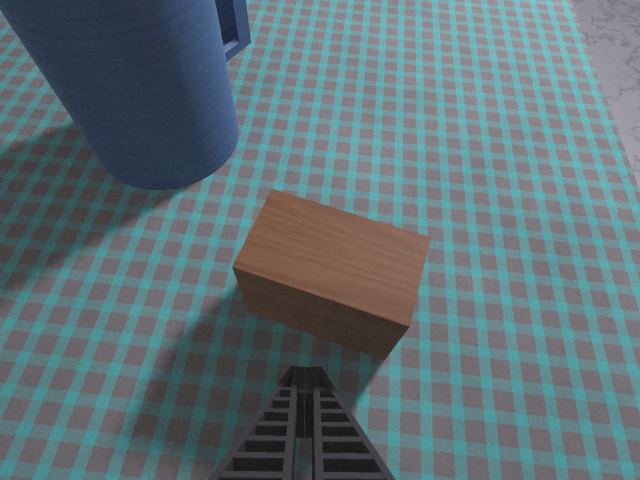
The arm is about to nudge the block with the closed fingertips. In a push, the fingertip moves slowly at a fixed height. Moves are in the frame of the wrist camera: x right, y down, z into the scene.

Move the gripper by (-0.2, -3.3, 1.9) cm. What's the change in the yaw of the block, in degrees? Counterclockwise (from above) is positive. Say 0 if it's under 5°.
-26
